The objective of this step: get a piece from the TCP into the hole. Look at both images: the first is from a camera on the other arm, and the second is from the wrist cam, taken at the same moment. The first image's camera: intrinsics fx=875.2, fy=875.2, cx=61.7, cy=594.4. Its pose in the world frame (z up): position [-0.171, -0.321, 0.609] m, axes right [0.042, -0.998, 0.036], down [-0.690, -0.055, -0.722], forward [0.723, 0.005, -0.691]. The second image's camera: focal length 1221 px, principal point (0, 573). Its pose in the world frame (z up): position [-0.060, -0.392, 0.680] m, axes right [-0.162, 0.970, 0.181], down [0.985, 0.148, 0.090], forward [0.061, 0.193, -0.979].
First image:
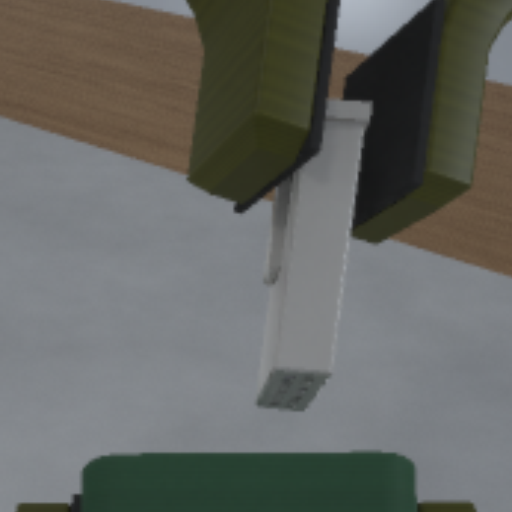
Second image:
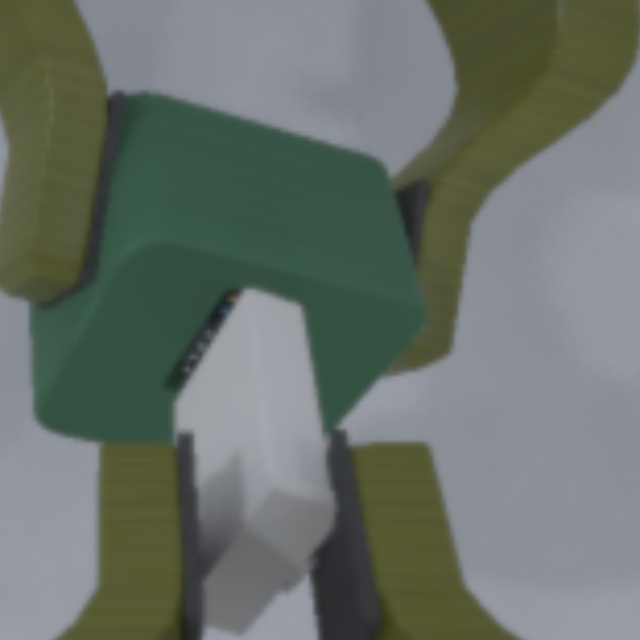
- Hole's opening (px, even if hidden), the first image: (257, 484)
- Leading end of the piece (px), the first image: (290, 392)
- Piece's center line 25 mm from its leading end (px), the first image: (317, 185)
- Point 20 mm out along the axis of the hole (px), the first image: (254, 334)
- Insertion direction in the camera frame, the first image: [-0.02, 0.99, -0.16]
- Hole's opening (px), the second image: (218, 346)
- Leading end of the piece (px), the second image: (235, 357)
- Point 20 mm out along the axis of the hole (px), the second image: (239, 486)
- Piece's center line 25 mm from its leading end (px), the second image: (253, 528)
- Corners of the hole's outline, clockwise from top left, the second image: (227, 287), (282, 301), (210, 399), (159, 388)
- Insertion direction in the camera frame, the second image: [-0.02, -0.84, 0.54]
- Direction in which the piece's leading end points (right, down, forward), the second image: [0.06, -0.75, 0.66]
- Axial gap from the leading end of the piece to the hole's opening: 9 mm
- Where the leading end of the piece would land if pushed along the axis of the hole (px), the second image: (225, 295)
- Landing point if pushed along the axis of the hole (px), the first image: (292, 466)
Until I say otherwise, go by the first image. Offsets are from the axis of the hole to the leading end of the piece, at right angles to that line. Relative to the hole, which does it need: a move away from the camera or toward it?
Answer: away
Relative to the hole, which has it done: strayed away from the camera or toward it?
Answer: toward
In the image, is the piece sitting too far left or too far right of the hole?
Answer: Right
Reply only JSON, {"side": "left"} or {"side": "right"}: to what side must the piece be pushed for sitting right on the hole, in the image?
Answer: {"side": "left"}
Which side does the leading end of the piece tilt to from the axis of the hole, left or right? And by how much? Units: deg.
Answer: Left, 8 deg
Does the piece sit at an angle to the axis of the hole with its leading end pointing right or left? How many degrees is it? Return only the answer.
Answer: Left, 8 deg
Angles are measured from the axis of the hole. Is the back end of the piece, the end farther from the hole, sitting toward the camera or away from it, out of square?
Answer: Toward the camera
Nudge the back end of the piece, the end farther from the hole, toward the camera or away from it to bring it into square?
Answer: Away from it
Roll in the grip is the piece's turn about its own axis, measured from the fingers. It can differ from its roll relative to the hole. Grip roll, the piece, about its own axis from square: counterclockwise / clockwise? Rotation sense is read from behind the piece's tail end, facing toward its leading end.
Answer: Clockwise
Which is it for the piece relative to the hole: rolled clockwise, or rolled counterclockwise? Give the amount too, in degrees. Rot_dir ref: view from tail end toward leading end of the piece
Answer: Clockwise, 1 deg
